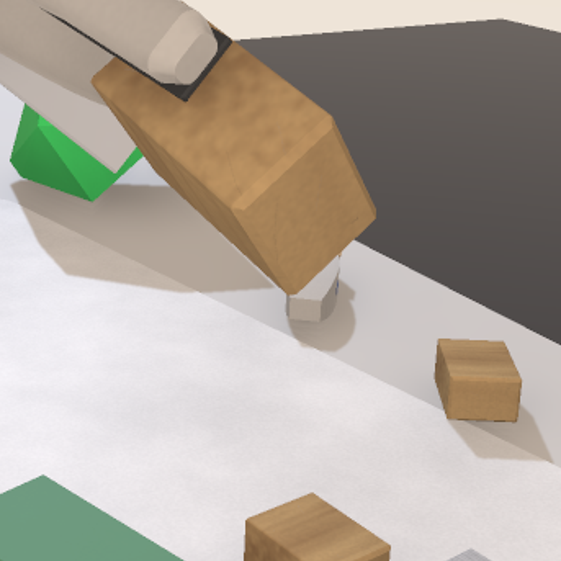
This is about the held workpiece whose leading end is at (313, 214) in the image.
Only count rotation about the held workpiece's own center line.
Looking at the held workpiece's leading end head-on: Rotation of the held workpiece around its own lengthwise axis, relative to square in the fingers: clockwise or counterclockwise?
clockwise
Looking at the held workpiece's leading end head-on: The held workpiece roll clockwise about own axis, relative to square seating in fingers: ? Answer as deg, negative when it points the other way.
9
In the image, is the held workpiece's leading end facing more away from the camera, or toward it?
toward
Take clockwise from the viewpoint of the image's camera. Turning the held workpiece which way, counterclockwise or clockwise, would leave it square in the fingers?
counterclockwise
